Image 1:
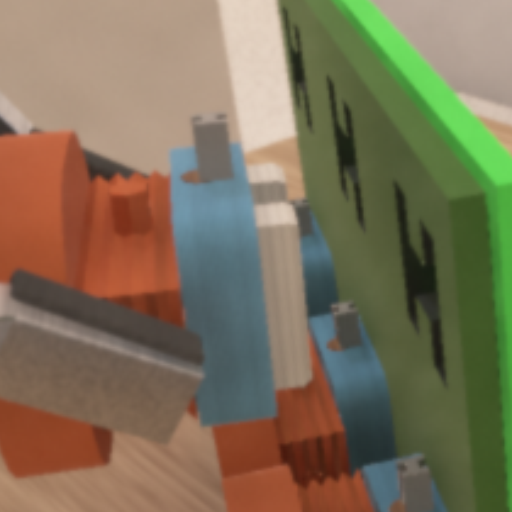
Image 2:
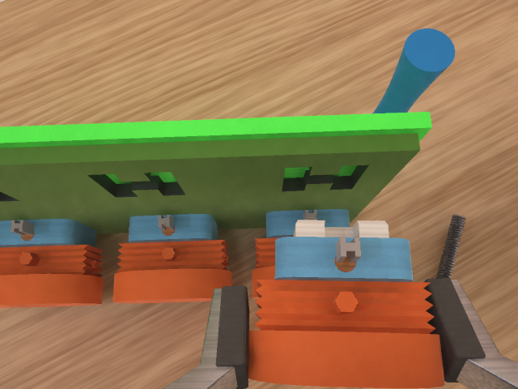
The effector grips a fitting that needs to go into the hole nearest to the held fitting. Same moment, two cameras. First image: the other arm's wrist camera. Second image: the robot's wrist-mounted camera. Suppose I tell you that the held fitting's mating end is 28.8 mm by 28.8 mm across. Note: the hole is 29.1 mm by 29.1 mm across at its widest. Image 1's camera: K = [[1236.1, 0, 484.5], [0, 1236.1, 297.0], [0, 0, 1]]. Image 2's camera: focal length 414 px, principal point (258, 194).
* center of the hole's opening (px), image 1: (419, 281)
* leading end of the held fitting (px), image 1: (296, 270)
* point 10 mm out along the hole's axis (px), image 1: (364, 291)
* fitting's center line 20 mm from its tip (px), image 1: (176, 284)
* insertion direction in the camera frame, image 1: [0.96, -0.19, 0.22]
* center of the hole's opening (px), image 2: (321, 179)
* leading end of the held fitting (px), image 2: (335, 230)
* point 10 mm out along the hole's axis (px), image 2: (323, 204)
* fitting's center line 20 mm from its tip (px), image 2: (337, 289)
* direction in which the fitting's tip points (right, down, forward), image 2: [0.02, -0.95, 0.32]
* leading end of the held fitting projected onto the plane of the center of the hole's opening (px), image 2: (330, 172)
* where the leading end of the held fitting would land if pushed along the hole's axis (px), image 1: (418, 247)
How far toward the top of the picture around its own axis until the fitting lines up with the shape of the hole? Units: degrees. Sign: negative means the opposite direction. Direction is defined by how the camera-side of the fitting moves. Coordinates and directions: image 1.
-2
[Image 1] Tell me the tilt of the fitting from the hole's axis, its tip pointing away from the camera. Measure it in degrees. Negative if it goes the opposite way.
-1
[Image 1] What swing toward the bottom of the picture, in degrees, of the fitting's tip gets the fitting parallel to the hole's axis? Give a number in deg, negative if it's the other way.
-4
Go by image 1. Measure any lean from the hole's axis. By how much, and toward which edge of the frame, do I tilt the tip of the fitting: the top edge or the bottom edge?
4° toward the top edge
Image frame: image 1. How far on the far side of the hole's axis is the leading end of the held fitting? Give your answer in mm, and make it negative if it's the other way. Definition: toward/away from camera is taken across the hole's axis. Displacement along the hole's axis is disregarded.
-5.3
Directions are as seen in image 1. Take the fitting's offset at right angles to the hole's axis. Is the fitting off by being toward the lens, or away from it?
Toward the lens, 5.3 mm.
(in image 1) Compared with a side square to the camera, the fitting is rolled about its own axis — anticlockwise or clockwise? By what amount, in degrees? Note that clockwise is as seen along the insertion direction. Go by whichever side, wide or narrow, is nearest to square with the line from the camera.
24° clockwise
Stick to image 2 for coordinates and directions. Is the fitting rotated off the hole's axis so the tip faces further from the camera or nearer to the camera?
further
